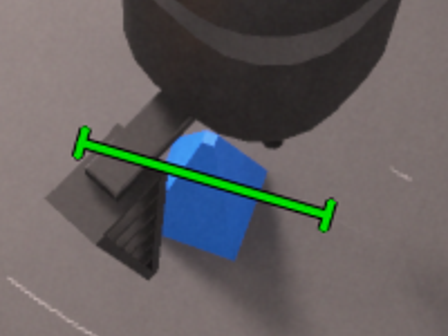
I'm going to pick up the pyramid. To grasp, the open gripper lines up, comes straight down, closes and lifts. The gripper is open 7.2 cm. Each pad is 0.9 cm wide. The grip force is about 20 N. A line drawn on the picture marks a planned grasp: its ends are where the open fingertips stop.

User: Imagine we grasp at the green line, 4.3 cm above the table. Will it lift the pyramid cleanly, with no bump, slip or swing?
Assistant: Yes
